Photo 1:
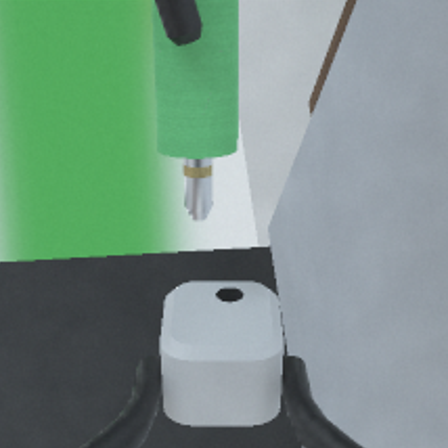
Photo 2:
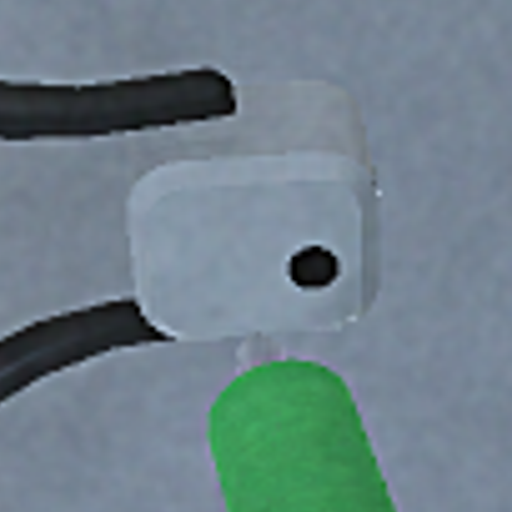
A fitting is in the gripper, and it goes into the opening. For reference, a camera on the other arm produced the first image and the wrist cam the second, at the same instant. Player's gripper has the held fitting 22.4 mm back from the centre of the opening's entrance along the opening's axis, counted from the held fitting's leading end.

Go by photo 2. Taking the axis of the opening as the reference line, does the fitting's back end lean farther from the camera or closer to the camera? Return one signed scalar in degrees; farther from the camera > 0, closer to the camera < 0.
0
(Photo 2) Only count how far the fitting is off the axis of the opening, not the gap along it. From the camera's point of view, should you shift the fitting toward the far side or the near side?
The far side
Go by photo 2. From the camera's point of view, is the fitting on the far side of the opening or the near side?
The near side
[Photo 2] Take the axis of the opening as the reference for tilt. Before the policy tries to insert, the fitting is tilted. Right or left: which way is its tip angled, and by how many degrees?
Left, 8 degrees
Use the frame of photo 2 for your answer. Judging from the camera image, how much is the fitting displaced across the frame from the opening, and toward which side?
8 mm toward the left
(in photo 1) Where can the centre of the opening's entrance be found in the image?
(229, 294)
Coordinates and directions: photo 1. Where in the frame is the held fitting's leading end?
(199, 219)
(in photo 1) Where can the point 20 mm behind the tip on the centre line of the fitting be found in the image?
(197, 117)
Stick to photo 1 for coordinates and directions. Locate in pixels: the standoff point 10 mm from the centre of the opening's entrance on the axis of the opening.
(230, 255)
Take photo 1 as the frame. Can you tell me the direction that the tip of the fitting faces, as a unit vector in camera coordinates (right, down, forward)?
[0.01, 0.91, 0.41]
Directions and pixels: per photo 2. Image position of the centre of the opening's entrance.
(313, 268)
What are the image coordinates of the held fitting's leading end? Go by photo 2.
(255, 342)
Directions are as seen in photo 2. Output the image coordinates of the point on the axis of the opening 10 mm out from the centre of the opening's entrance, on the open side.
(320, 317)
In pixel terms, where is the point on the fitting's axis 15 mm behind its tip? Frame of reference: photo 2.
(283, 427)
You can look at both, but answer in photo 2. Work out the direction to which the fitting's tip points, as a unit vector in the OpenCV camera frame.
[-0.21, -0.61, 0.77]
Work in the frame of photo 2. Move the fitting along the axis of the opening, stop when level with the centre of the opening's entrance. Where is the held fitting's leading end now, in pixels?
(246, 228)
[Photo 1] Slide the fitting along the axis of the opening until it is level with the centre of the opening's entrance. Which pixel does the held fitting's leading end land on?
(200, 313)
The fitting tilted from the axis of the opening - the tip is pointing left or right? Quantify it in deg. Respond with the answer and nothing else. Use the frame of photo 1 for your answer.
0°
